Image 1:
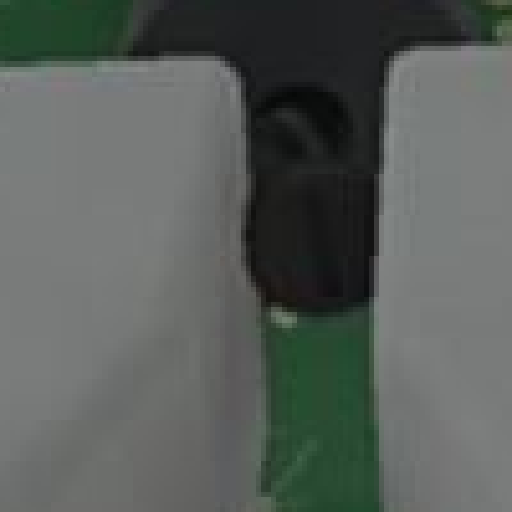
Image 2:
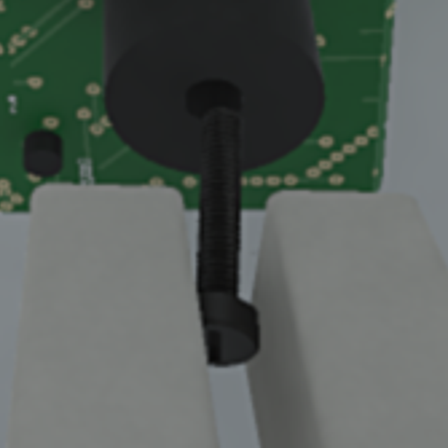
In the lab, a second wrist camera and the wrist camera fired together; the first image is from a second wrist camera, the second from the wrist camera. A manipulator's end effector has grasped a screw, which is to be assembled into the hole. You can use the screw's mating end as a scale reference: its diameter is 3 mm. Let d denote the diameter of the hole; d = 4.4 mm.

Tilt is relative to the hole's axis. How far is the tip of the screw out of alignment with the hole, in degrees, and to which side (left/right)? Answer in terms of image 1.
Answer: 4 degrees, left

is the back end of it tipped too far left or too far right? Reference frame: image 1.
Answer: right

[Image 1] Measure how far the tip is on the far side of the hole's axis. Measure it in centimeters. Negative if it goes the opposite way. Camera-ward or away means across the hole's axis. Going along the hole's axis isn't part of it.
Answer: -0.02

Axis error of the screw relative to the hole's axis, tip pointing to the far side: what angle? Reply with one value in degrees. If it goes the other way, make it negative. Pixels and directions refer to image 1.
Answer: 7
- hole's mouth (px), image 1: [301, 133]
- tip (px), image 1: [286, 140]
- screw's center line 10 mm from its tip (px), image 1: [304, 194]
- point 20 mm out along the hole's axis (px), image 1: [301, 313]
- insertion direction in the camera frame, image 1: [-0.05, -0.29, 0.95]
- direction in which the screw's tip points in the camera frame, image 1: [-0.13, -0.17, 0.98]
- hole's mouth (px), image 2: [213, 100]
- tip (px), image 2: [223, 119]
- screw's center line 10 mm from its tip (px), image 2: [219, 237]
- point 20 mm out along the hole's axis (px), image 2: [233, 331]
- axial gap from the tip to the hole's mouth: 0.16 cm
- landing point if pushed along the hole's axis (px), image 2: [221, 103]
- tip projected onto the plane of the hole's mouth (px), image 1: [286, 128]

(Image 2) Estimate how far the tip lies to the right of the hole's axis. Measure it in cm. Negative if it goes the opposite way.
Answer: 0.06
